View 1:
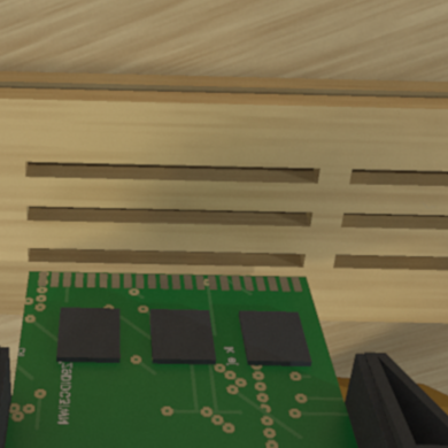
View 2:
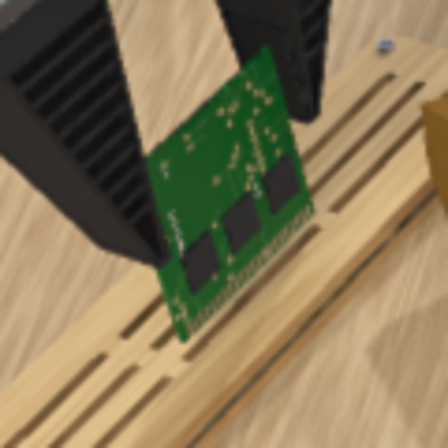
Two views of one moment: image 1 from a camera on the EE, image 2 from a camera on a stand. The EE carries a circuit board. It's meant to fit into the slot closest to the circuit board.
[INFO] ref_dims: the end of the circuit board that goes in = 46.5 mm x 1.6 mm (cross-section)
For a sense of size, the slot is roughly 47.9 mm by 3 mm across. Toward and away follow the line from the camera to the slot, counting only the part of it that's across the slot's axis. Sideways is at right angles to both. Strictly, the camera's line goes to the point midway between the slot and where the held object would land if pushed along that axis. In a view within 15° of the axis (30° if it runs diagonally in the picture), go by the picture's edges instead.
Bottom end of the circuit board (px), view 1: x=167, y=276
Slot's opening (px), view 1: x=166, y=257
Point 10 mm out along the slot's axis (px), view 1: x=169, y=296
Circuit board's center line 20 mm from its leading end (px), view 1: x=175, y=365
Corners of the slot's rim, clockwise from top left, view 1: x=27, y=247, x=305, y=253, x=303, y=267, x=28, y=261
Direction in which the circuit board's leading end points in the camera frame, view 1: [0.00, -0.49, 0.87]
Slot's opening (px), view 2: x=253, y=291
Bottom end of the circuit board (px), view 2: x=249, y=276
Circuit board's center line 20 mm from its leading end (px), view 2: x=228, y=207
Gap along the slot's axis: 5 mm
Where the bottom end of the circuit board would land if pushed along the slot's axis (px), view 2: x=253, y=292
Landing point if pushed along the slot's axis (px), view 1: x=166, y=259
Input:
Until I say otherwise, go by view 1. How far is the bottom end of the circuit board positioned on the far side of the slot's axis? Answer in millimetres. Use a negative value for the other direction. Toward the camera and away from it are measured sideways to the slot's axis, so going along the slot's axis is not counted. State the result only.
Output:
0
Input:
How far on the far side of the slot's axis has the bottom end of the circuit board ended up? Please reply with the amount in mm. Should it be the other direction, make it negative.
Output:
0
